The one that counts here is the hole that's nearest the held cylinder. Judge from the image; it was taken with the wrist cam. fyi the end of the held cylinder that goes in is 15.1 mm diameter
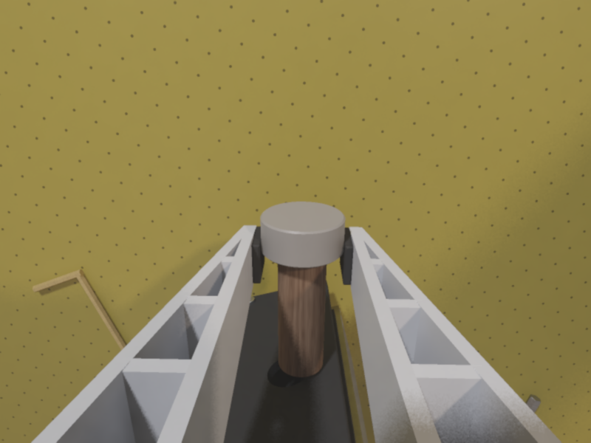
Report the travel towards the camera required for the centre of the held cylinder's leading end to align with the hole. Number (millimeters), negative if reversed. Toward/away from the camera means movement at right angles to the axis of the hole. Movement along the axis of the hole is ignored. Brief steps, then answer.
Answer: Tip at x=300, y=361, hole at x=289, y=370
Gap along the axis ≈ 3.4 mm
Pushed straight in, it lands at x=303, y=369
Its miss has a component of 3.4 px towards the camera
Scale that way ≈ 1.89 px/mm
Offset = 3.4 / 1.89 = 1.8 mm
Answer: -1.8
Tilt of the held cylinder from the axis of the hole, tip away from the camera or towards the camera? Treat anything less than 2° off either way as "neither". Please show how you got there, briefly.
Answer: If it were straight, the held cylinder would be seen about 53° from end-on
It's seen about 49° from end-on
Its tail end leans 53 - 49 = 4° towards the camera, so its tip points away from the camera
Answer: away
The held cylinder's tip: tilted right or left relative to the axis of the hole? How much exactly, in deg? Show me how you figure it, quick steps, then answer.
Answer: Tip at x=300, y=361
50 mm back along its center line: x=302, y=226
If it were straight, that would be at x=260, y=228
The difference has a component of 39.9 px right
At about 3.35 px/mm, that's 39.9 / 3.35 = 11.9 mm
Its tail end leans asin(11.9 / 50) = 14° that way, so its tip points left
Answer: left, 14°
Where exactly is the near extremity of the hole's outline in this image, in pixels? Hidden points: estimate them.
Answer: x=293, y=385
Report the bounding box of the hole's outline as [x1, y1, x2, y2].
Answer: [267, 354, 311, 387]
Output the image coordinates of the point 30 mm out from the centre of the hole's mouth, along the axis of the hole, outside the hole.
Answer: x=266, y=296
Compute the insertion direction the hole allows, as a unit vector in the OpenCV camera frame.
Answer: [0.24, 0.91, 0.33]
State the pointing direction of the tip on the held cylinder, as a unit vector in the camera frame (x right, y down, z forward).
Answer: [-0.01, 0.92, 0.38]
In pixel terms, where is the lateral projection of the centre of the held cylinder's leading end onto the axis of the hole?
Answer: x=286, y=362
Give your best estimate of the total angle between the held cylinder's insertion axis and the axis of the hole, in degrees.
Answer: 15°
